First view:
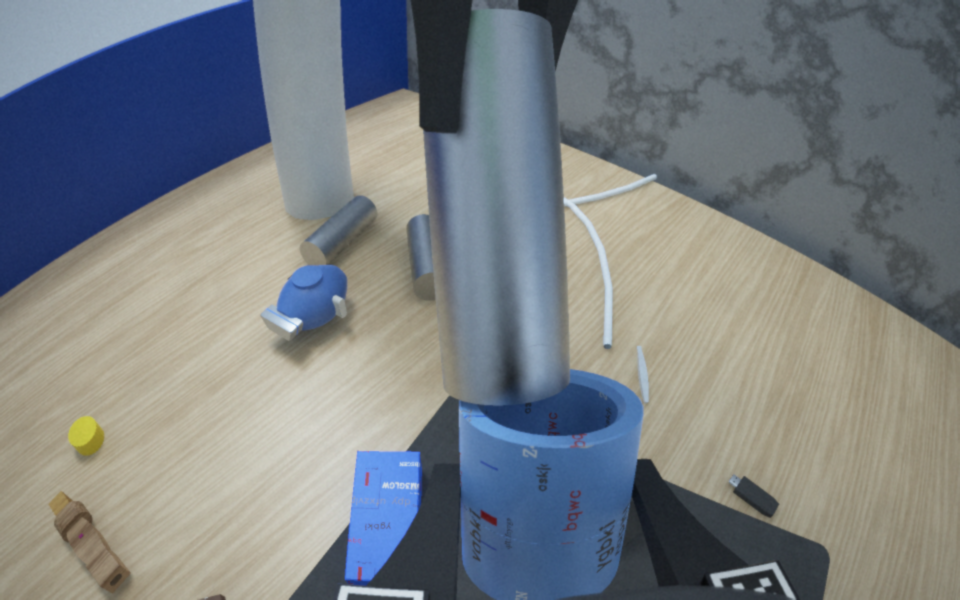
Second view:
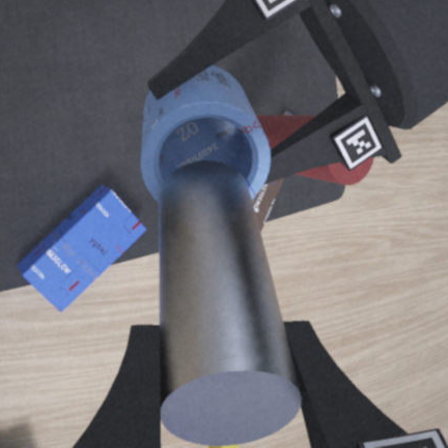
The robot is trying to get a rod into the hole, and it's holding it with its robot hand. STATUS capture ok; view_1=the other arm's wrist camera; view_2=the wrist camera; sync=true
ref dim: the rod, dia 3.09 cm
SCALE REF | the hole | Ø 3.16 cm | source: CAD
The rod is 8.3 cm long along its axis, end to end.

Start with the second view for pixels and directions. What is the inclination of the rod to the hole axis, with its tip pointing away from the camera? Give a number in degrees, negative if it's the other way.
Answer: -4
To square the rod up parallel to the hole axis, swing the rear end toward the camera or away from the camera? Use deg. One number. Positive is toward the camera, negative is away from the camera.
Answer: 4
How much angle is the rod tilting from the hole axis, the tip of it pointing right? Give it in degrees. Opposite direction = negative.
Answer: 1
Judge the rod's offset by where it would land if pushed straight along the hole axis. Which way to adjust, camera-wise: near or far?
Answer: Near.
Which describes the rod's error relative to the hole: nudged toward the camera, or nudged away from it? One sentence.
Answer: It's nudged away from the camera.
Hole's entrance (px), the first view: x=551, y=400
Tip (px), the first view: x=506, y=380
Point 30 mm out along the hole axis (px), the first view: x=557, y=273
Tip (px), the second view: x=204, y=200
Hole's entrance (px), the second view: x=206, y=164
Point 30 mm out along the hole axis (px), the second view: x=215, y=210
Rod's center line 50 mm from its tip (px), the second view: x=218, y=306
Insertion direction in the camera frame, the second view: [-0.01, -0.40, 0.92]
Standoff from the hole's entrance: 2 mm
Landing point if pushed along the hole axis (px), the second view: x=204, y=197
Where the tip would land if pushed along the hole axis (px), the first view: x=506, y=388
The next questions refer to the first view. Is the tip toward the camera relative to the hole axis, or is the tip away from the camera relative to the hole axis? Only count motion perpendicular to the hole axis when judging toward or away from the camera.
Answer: Away
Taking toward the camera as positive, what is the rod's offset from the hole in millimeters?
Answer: -6 mm
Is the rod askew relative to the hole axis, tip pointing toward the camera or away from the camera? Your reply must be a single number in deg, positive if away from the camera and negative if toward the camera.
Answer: -2
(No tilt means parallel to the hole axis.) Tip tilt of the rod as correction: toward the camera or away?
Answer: As correction, the tip should be tilted 2° away from the camera.
